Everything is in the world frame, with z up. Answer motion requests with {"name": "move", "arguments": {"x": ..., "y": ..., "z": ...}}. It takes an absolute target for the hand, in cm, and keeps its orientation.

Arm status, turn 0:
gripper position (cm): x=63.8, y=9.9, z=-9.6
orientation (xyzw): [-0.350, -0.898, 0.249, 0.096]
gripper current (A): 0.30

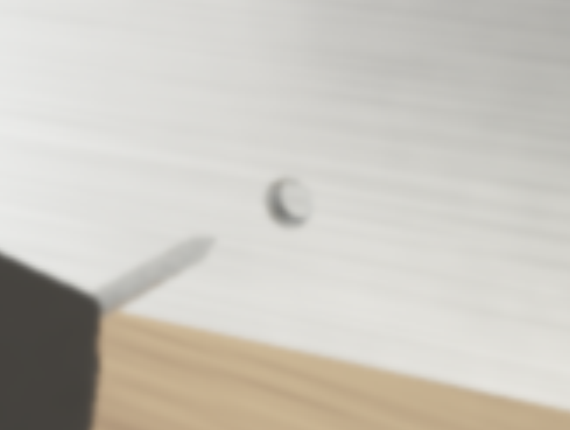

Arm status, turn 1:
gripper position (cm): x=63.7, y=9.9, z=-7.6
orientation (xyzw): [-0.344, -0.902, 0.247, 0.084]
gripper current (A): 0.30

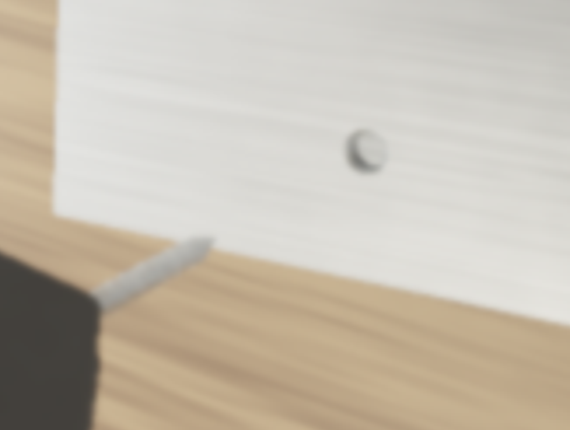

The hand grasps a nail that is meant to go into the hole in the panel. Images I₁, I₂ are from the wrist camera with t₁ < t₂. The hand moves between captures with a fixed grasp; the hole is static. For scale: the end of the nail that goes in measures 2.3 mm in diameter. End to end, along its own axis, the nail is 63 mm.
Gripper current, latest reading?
0.30 A

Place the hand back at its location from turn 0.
{"name": "move", "arguments": {"x": 63.8, "y": 9.9, "z": -9.6}}

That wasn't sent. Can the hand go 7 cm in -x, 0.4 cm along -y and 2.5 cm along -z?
{"name": "move", "arguments": {"x": 56.7, "y": 9.5, "z": -10.1}}
